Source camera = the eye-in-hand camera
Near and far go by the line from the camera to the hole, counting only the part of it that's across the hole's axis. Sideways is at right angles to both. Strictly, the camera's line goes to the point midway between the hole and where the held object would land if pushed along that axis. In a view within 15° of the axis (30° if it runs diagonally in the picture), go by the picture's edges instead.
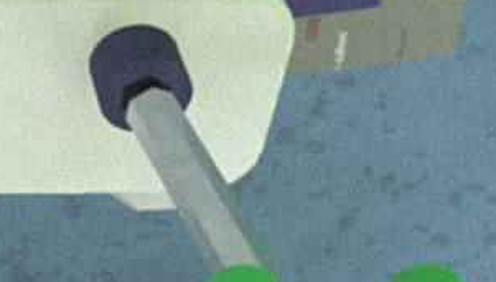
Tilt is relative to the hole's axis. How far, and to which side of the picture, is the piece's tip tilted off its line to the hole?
10° to the left
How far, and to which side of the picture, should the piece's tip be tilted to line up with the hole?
10° to the right
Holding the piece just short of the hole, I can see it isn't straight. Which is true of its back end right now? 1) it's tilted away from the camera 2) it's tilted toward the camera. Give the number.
1
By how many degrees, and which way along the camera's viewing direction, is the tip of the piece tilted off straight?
13° toward the camera
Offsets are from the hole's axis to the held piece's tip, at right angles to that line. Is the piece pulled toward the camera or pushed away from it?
pulled
